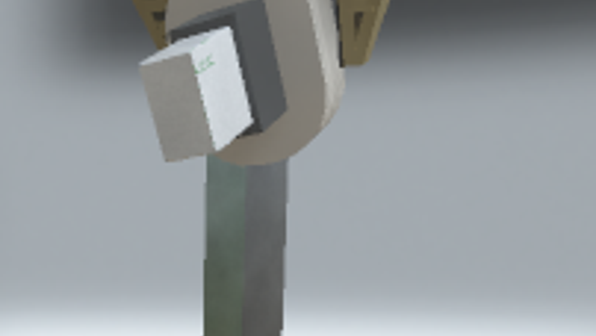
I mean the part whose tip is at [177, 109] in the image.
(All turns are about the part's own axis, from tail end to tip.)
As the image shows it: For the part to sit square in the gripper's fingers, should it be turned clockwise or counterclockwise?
clockwise

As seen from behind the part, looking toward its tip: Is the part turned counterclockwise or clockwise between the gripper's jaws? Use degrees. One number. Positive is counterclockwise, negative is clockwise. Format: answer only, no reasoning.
-8

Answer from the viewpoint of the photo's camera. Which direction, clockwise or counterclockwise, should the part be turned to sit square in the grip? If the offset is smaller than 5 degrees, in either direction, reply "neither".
clockwise

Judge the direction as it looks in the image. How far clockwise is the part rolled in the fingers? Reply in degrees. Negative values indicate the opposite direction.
-8
